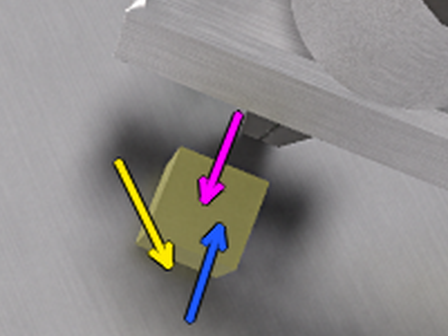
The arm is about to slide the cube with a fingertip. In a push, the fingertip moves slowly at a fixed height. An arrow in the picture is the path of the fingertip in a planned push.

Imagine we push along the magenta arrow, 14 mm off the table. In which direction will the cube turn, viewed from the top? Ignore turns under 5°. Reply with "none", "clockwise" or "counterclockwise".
none
